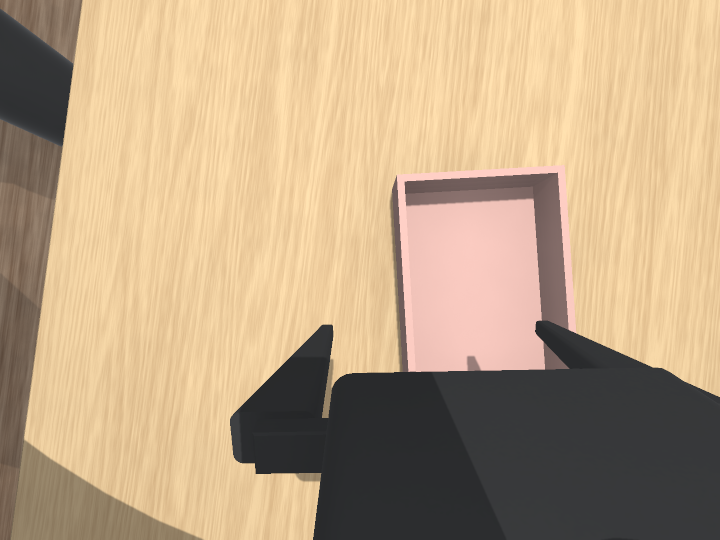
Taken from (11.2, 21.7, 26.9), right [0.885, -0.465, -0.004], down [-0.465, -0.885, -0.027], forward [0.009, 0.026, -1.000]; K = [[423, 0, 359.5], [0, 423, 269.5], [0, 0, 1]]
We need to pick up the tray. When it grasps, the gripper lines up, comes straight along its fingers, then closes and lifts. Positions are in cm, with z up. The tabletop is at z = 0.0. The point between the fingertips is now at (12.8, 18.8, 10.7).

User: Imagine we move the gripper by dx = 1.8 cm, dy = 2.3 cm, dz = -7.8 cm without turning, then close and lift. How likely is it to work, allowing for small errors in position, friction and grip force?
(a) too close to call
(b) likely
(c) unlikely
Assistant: b

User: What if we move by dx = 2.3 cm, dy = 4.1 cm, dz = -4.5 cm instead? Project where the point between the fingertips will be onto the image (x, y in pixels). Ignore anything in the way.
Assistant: (420, 222)

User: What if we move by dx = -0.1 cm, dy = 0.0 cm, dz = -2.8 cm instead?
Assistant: (420, 323)

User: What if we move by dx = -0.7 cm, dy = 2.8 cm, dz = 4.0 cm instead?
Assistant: (392, 268)
